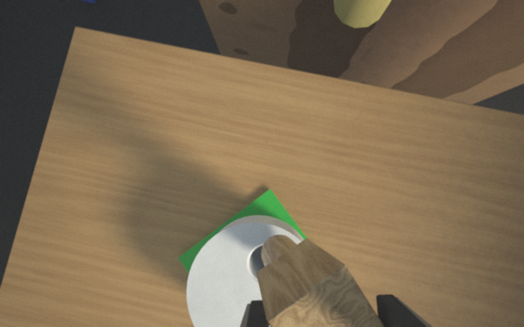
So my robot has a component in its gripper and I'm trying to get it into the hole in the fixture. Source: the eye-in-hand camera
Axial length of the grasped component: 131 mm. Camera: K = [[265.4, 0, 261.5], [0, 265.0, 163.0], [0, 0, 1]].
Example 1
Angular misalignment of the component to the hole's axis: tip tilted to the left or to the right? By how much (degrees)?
left, 8°

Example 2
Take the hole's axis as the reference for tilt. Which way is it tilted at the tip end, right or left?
left

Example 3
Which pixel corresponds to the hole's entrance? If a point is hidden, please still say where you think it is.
(266, 263)

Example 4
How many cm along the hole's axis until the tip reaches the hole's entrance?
Hard to tell from this far: roughly 0.00 to 2.40 cm. A closer look would settle it.

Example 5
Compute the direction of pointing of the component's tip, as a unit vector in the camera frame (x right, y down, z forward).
[-0.09, 0.10, 0.99]

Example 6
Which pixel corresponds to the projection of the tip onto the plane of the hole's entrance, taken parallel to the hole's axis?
(278, 249)

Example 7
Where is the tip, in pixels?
(279, 252)

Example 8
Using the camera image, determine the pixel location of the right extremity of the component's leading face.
(294, 252)

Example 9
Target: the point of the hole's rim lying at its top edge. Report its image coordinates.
(266, 245)

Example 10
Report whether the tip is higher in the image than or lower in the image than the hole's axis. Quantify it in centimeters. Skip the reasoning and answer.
higher, 1.31 cm

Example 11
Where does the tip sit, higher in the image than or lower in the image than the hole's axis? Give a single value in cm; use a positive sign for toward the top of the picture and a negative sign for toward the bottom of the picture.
+1.31

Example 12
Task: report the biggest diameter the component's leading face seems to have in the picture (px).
32 px

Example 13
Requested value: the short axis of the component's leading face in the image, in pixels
31 px

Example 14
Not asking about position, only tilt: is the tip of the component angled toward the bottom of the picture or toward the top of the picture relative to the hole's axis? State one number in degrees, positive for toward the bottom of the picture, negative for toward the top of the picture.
+1

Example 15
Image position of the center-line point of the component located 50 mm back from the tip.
(290, 269)
